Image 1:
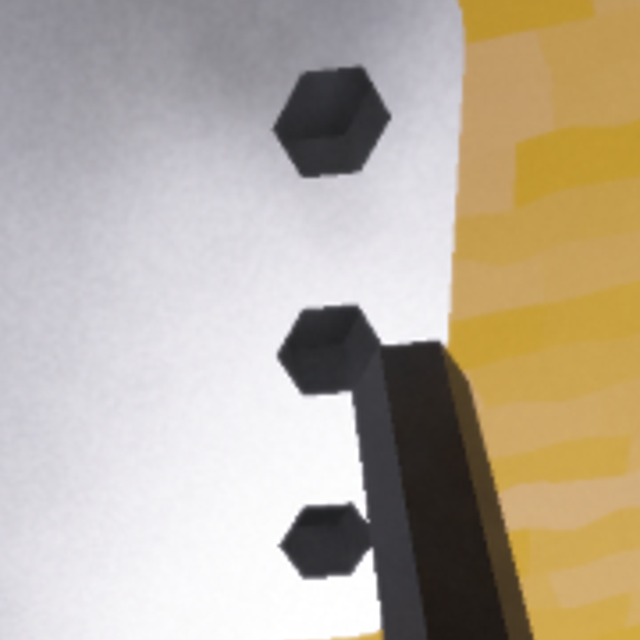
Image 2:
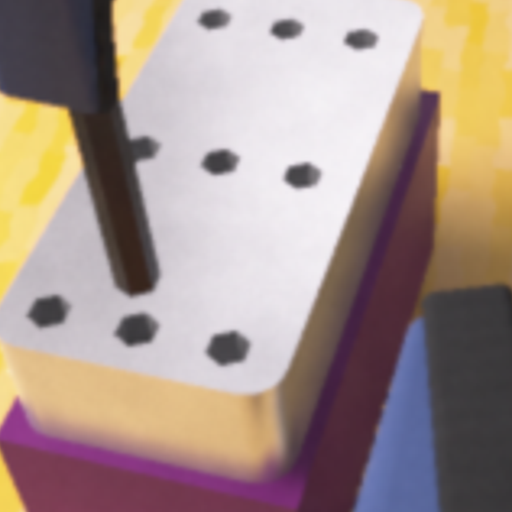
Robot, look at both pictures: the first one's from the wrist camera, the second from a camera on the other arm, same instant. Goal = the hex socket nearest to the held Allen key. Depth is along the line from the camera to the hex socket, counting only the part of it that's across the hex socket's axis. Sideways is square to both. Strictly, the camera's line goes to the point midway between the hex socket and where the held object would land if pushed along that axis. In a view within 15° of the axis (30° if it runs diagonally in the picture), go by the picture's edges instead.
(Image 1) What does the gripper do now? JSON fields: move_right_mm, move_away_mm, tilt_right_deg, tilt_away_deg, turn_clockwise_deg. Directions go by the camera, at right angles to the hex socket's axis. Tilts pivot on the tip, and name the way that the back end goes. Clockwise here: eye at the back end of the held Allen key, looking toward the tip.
{"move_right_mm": -5.2, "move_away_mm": 3.8, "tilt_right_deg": 5, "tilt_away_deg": -2, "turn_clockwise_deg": 3}
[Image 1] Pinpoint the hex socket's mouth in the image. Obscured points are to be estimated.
(329, 351)
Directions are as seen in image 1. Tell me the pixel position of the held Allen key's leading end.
(409, 385)
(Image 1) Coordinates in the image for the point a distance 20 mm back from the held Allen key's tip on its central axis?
(435, 524)
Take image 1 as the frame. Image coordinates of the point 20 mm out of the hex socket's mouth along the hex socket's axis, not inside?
(359, 451)
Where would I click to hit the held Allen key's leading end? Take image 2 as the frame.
(138, 283)
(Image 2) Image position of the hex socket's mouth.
(137, 329)
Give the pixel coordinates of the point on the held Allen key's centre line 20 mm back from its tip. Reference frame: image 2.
(118, 202)
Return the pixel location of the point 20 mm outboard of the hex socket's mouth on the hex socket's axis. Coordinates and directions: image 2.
(120, 263)
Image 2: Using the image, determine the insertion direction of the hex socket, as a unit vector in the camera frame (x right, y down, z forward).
[0.06, 0.65, 0.76]
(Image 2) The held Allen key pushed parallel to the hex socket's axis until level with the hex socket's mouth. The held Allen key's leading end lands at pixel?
(153, 348)
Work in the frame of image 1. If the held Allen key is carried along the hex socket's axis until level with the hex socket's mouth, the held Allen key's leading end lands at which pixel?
(373, 291)
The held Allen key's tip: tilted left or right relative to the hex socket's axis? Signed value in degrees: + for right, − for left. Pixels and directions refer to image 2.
+1
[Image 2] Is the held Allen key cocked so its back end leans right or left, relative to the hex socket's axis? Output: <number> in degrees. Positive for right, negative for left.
-1
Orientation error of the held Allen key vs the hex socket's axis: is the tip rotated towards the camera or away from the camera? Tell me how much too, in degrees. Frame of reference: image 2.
5 deg towards
